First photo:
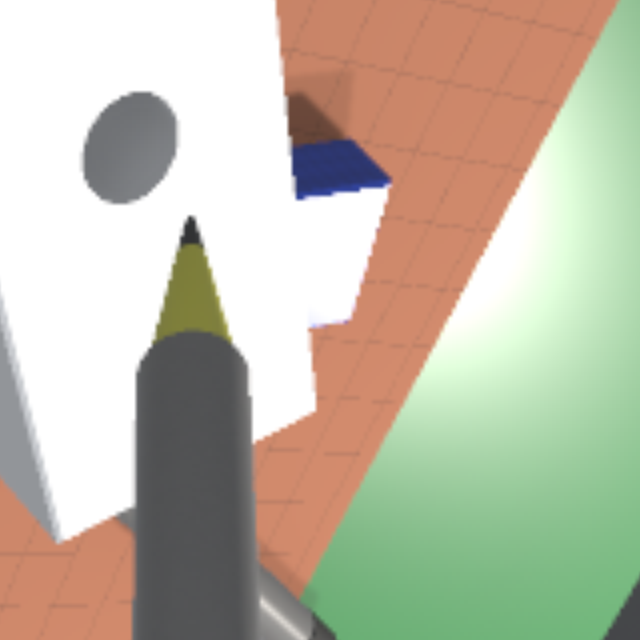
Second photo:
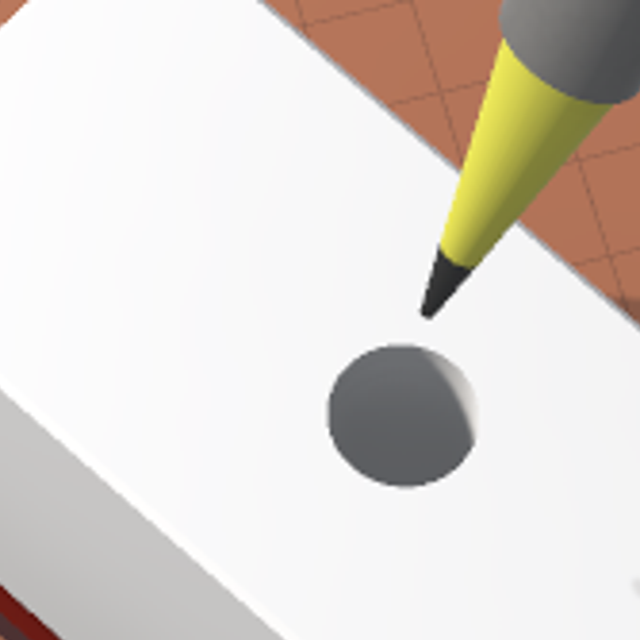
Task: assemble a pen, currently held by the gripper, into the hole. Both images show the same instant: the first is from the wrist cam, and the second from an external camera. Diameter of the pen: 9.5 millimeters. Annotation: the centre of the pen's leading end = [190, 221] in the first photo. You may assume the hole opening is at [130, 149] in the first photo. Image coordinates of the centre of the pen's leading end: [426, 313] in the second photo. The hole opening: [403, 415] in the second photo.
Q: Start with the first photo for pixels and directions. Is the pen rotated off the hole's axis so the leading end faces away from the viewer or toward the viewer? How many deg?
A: 19° away
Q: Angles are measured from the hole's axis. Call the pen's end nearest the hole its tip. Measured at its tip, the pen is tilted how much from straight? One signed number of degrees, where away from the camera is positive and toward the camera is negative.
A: +19°
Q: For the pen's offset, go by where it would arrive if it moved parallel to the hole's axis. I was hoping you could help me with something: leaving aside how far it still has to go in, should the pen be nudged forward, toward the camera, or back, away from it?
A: back
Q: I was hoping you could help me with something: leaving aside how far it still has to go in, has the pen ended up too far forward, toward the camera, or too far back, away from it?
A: forward
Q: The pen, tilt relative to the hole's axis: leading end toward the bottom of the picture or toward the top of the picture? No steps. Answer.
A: up
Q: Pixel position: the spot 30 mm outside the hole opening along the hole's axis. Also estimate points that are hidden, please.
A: [302, 303]
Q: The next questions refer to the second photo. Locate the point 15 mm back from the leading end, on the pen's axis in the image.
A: [520, 141]
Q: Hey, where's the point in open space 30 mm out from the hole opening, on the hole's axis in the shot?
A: [415, 206]
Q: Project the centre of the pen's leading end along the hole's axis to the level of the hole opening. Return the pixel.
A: [420, 402]
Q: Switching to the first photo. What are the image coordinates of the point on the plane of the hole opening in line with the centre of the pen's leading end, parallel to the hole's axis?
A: [116, 153]
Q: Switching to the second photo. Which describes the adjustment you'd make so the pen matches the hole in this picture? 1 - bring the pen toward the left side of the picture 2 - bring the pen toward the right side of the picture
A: 1
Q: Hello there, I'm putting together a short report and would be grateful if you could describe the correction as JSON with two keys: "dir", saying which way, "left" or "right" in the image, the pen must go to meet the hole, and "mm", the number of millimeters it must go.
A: {"dir": "left", "mm": 1.1}
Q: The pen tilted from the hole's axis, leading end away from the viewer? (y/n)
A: no
